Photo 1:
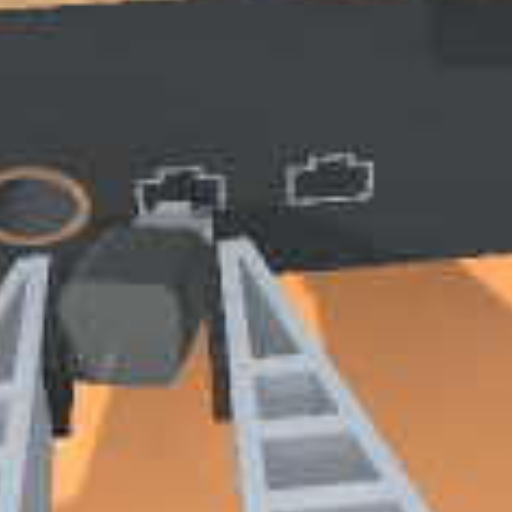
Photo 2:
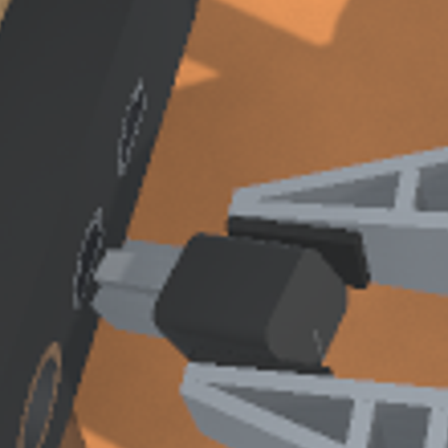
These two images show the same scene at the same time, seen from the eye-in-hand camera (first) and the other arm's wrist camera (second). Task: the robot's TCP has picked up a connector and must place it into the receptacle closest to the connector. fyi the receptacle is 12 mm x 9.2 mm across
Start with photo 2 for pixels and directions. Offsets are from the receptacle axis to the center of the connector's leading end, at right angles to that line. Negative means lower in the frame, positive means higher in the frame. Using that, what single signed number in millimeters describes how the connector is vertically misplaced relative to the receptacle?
-2.4 mm

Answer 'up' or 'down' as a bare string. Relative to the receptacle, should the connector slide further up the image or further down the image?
up

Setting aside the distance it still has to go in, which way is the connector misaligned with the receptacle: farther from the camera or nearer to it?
Farther

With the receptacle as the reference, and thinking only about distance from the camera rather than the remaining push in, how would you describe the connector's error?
Further from the camera than the target

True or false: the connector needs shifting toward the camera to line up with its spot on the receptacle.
True

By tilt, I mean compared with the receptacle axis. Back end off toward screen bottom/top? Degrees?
Toward screen top, 2°

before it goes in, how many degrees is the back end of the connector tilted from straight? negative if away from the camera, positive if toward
+35°
